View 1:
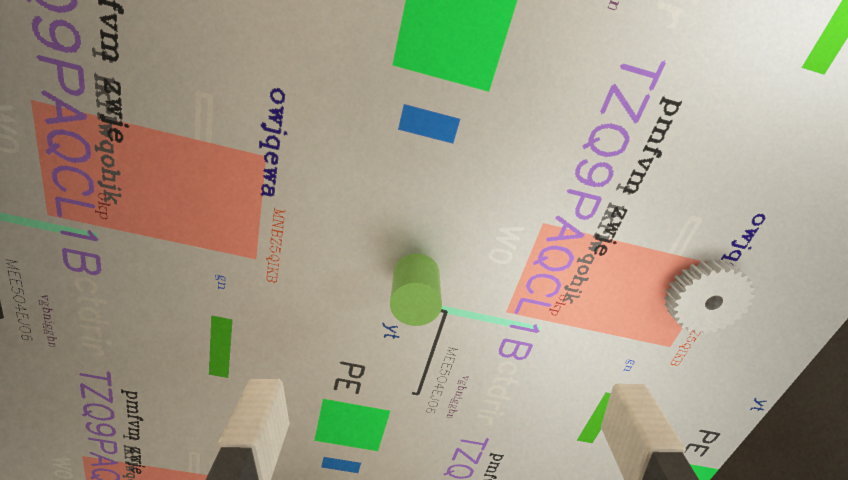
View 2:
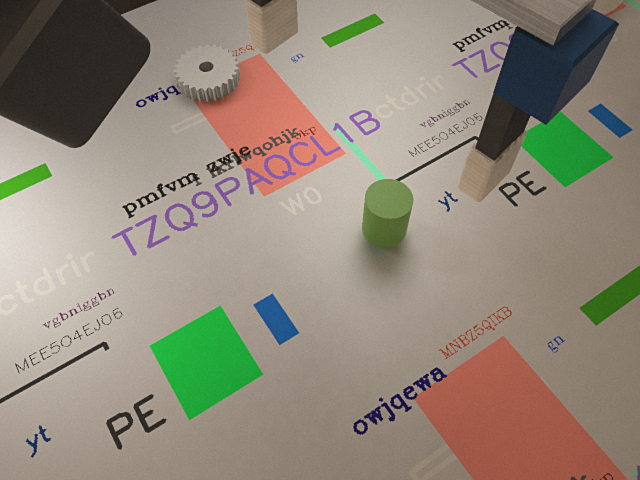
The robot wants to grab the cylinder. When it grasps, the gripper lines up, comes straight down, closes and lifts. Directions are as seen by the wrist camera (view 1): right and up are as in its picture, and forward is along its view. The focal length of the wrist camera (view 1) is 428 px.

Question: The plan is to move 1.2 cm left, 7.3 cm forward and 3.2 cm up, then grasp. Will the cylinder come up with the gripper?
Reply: Yes

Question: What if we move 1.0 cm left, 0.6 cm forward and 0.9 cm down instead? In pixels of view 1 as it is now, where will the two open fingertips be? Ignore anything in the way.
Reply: (260, 423) and (565, 426)

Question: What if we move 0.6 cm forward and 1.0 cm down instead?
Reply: (292, 428) and (598, 431)
